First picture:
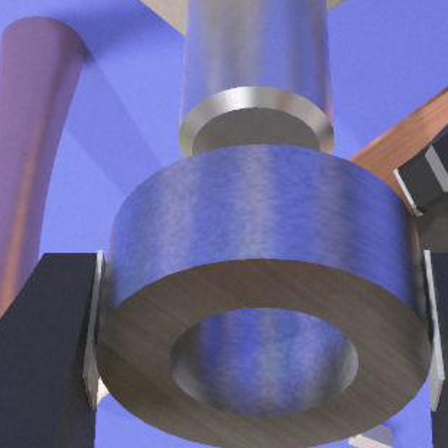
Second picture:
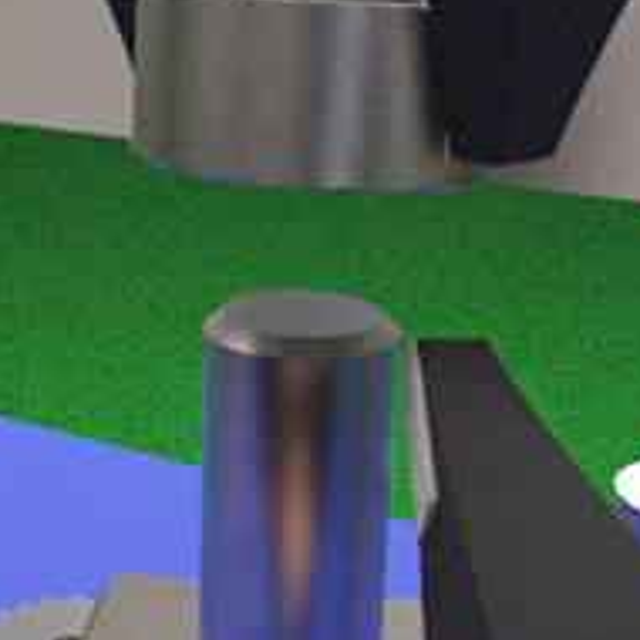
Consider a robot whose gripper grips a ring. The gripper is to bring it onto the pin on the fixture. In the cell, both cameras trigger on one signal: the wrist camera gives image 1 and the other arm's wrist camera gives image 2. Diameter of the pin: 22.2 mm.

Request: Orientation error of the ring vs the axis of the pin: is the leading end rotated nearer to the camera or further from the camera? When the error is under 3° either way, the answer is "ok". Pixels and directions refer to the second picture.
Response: ok
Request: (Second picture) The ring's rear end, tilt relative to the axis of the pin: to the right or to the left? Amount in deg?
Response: right, 2°
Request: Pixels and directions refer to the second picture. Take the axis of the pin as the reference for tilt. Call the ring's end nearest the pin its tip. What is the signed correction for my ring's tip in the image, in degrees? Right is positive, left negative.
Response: 2°
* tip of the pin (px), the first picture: (256, 152)
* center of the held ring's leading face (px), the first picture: (263, 252)
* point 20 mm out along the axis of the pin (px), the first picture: (255, 266)
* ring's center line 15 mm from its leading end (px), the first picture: (263, 346)
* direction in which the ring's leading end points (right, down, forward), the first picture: [0.00, -0.73, 0.68]
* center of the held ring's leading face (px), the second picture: (314, 159)
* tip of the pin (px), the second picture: (301, 311)
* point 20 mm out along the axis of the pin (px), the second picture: (308, 137)
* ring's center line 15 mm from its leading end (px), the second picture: (324, 21)
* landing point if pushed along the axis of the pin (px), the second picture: (308, 314)
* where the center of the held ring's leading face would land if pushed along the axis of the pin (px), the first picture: (263, 152)
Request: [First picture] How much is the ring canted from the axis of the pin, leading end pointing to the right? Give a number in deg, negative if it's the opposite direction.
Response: 0
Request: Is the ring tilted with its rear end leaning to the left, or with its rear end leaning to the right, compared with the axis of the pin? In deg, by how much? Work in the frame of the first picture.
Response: 0°
